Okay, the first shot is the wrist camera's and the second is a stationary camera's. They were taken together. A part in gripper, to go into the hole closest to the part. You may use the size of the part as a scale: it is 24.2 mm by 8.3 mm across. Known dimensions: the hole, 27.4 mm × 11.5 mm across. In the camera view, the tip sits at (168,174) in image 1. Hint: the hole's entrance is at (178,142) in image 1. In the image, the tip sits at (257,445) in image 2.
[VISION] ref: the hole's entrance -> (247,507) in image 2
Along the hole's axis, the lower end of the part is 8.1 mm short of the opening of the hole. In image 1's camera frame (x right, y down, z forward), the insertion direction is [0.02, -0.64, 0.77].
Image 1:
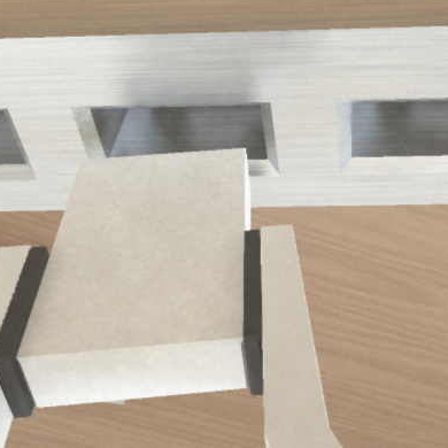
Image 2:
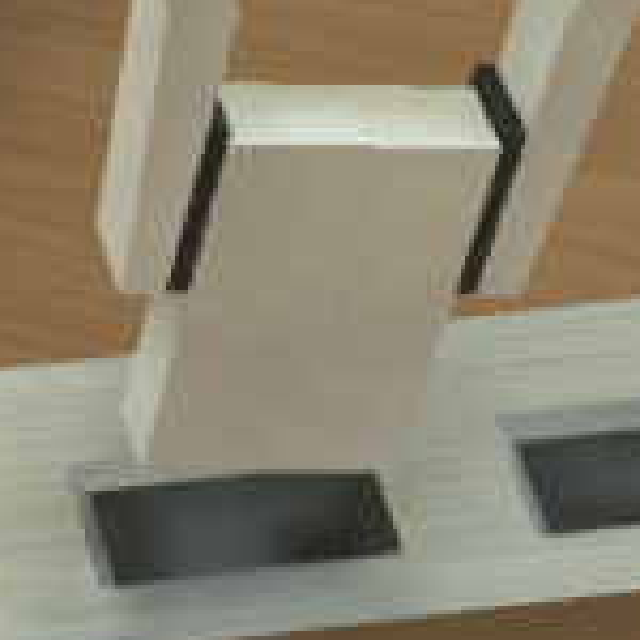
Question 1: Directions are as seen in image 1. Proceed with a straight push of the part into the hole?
No. Swing the part's rear end 4 degrees left and 8 degrees farther from the camera, pivoting on its tip. Then slide it straight in.
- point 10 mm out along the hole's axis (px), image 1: (166,185)
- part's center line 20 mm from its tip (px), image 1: (154,265)
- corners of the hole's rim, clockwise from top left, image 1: (86,116), (259,112), (266,167), (104,170)
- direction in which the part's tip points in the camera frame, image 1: [-0.10, -0.55, 0.83]
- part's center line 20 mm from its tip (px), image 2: (307,274)
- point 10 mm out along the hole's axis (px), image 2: (261,435)
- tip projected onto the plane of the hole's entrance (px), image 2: (246,503)
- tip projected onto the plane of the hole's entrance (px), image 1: (178,140)
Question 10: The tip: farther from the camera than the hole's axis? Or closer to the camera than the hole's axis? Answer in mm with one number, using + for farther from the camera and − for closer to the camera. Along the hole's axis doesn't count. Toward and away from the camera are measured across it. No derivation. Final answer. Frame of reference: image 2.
0.5
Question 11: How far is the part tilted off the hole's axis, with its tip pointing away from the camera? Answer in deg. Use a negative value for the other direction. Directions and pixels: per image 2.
-8
